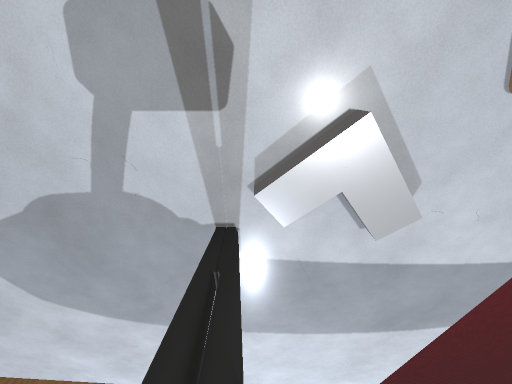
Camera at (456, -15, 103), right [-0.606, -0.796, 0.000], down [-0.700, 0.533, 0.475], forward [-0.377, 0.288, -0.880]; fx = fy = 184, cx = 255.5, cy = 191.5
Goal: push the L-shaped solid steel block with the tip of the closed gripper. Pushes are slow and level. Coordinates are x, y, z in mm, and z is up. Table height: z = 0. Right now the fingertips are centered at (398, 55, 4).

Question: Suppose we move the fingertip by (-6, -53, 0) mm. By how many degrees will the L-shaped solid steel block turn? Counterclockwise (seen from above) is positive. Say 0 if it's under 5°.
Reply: 0

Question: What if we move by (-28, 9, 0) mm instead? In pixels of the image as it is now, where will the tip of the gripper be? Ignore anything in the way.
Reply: (242, 263)

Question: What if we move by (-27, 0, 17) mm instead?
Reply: (250, 278)
